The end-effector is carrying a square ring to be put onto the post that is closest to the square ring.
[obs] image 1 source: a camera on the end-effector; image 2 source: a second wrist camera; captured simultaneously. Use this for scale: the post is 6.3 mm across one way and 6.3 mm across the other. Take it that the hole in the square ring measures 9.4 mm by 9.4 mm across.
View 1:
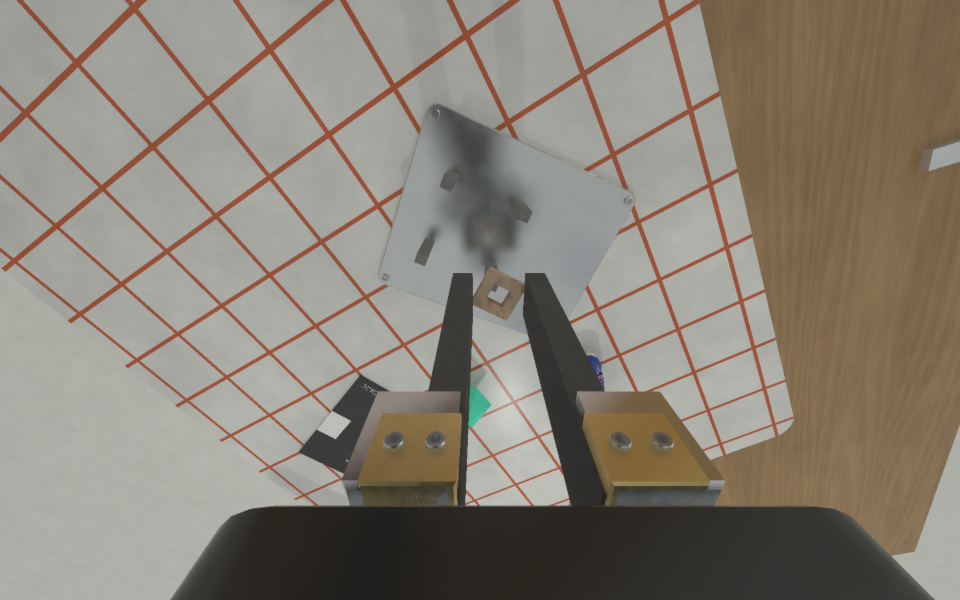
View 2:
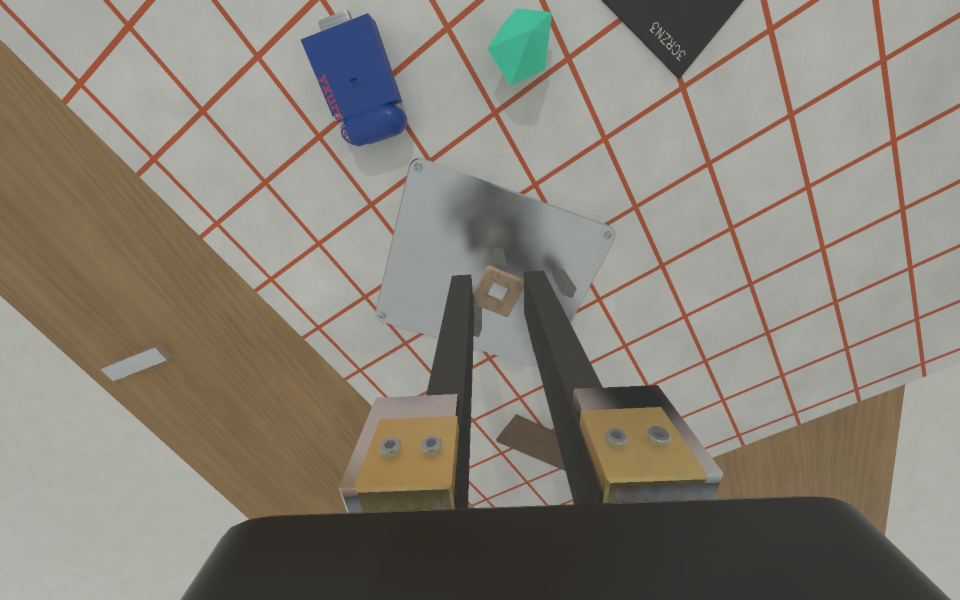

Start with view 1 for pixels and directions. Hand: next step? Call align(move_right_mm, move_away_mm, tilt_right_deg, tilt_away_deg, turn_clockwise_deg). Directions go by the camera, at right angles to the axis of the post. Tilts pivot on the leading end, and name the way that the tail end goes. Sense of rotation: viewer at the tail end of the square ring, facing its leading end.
align(-2.5, 4.0, 0, 3, -5)
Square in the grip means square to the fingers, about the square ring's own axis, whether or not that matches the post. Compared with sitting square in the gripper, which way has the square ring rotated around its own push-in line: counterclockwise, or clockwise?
It has rotated clockwise, by 27 degrees.
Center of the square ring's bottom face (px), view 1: (498, 292)
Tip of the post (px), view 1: (492, 286)
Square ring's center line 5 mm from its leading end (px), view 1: (498, 295)
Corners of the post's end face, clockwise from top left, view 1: (490, 280), (498, 283), (495, 291), (486, 288)
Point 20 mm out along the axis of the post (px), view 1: (494, 301)
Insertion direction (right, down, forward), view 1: [-0.01, -0.43, 0.90]
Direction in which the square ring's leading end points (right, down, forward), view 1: [0.00, -0.37, 0.93]
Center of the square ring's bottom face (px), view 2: (497, 289)
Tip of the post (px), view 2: (499, 269)
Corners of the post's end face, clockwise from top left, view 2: (496, 263), (505, 266), (502, 274), (493, 272)
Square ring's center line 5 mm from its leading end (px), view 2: (498, 293)
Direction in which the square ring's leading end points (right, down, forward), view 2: [0.00, -0.47, 0.88]
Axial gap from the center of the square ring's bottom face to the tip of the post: 18.0 mm
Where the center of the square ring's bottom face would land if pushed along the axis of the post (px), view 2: (496, 276)
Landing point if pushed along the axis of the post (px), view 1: (496, 279)
